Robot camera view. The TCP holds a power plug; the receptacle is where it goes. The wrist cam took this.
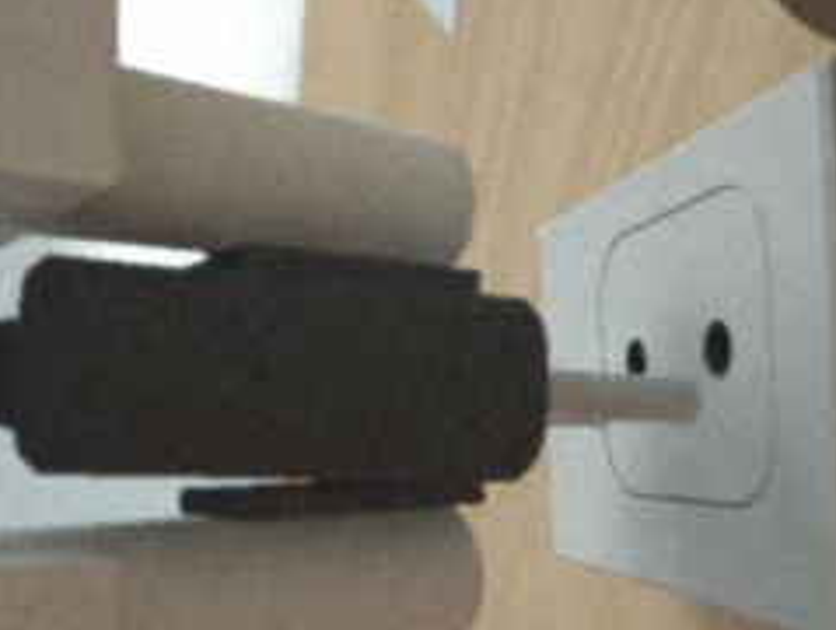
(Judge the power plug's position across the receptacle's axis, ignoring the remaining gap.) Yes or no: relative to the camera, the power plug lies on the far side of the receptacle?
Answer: No

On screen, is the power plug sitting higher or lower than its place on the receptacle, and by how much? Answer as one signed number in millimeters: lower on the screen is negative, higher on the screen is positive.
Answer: -5.0 mm

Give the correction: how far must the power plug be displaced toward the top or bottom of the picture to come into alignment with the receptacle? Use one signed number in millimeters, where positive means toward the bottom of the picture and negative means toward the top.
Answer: -5.0 mm

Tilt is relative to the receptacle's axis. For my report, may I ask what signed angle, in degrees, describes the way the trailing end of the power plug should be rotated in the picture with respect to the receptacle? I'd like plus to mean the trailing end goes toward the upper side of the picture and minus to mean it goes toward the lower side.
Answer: -5°

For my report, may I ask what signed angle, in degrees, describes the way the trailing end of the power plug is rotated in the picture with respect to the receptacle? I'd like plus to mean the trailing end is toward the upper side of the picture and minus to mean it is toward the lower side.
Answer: +5°

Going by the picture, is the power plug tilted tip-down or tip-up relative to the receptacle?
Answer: tip-down
